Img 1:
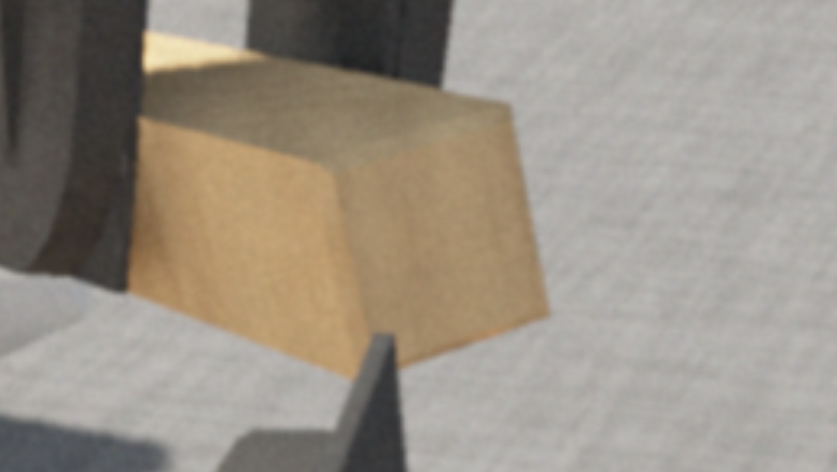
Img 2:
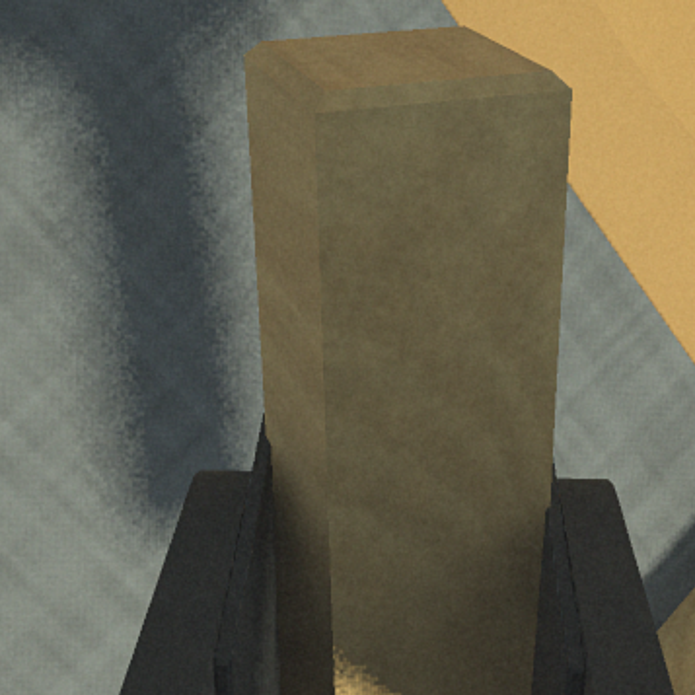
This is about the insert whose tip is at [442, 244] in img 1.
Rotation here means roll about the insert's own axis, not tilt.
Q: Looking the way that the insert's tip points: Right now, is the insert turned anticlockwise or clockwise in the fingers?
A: Clockwise
